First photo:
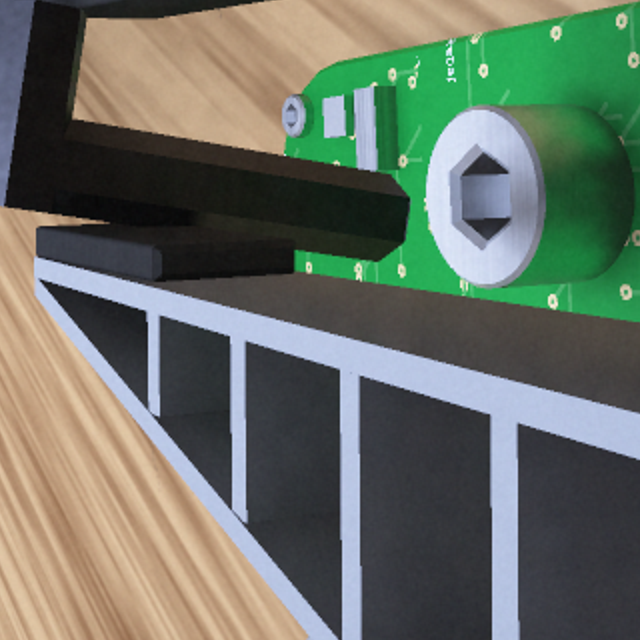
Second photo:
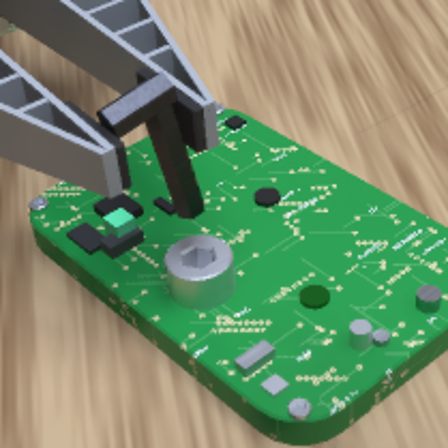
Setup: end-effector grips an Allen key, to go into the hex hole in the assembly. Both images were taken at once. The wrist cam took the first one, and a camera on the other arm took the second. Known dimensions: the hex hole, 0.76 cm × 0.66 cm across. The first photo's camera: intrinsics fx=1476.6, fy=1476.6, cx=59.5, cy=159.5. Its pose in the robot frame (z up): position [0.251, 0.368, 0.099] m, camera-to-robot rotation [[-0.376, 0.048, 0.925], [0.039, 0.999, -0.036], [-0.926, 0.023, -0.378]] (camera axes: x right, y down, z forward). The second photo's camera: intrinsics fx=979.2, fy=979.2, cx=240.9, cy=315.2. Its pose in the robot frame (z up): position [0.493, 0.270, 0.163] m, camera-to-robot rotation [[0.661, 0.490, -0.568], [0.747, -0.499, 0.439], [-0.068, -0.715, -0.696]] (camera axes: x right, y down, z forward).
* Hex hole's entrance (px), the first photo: (479, 196)
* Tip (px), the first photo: (388, 218)
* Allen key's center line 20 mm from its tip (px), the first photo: (167, 183)
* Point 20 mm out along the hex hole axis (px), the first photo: (274, 205)
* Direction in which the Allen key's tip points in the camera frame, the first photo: [0.92, 0.15, 0.37]
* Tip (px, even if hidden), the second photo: (191, 210)
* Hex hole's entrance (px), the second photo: (198, 255)
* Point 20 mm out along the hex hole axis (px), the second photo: (189, 184)
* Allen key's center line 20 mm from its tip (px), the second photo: (168, 141)
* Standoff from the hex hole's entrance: 1.10 cm
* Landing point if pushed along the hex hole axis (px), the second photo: (196, 247)
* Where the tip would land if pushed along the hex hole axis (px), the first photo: (499, 213)
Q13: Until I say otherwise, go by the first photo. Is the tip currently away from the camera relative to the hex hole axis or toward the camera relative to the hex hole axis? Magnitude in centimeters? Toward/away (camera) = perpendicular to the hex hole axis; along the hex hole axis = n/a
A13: 0.25 cm toward
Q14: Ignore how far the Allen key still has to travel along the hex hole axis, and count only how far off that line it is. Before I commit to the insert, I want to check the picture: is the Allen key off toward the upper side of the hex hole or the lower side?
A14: It's off toward the lower side in the picture.
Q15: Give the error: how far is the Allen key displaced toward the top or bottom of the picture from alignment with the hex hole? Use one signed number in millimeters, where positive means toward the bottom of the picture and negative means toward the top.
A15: +1.5 mm
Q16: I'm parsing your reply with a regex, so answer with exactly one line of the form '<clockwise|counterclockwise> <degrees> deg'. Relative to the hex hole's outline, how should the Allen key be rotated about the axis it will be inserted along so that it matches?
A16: counterclockwise 4 deg
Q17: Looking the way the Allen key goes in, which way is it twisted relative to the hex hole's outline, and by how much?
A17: Clockwise, 4°
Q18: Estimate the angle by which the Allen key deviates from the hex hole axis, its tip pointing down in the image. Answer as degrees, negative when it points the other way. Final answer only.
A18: 10
